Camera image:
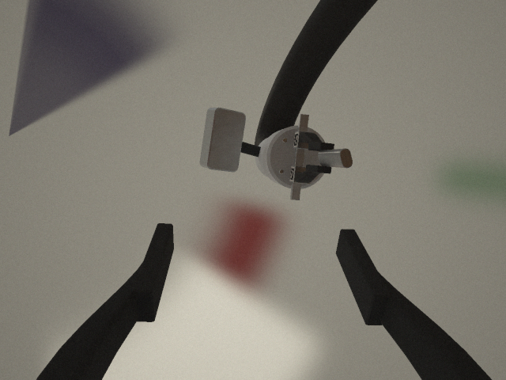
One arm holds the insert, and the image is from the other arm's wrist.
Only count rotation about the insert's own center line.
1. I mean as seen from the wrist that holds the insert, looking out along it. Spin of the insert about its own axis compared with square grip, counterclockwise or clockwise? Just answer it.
clockwise
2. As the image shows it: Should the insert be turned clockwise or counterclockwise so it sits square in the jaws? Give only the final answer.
clockwise
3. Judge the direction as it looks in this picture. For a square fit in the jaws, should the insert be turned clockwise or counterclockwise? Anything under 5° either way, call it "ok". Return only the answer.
clockwise
